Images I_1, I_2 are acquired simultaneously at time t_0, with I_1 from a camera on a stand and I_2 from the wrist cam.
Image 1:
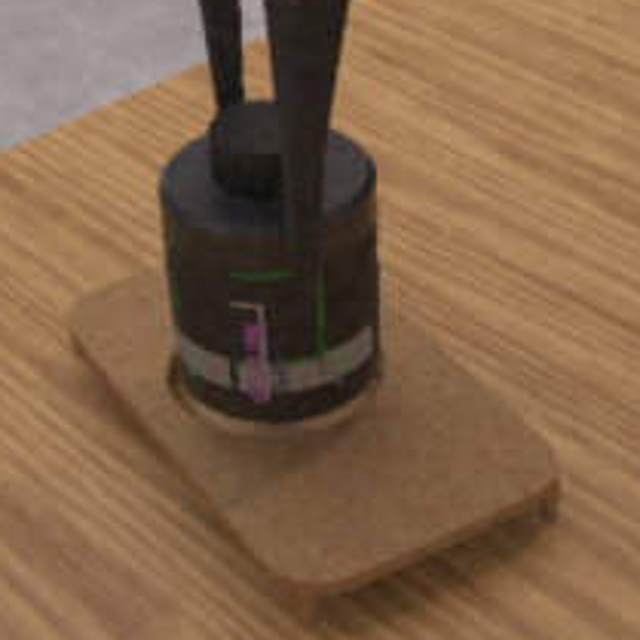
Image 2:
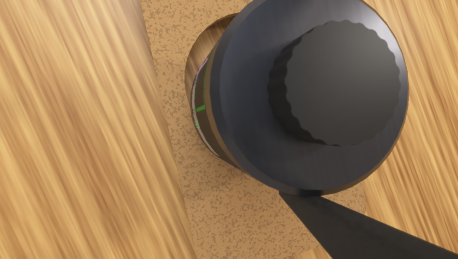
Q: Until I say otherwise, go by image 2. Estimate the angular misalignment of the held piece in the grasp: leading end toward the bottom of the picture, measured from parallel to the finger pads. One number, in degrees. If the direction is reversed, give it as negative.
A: 0.0

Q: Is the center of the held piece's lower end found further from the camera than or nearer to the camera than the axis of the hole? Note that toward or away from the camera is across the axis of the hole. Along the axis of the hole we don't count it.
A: Nearer

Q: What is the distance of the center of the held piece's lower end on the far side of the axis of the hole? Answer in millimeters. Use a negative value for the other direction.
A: -5.3
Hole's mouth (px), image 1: (275, 366)
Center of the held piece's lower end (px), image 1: (279, 364)
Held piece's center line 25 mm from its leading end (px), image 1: (274, 286)
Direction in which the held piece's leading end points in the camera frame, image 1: [0.06, 0.77, 0.63]
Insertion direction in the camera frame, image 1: [0.06, 0.77, 0.63]
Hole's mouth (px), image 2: (253, 80)
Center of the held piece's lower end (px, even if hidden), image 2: (254, 103)
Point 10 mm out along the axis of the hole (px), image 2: (259, 77)
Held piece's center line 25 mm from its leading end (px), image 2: (274, 99)
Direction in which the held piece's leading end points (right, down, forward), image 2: [-0.20, -0.02, 0.98]
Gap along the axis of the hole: 8.7 mm
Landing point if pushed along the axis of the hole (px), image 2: (249, 104)
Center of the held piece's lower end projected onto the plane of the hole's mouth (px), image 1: (281, 390)
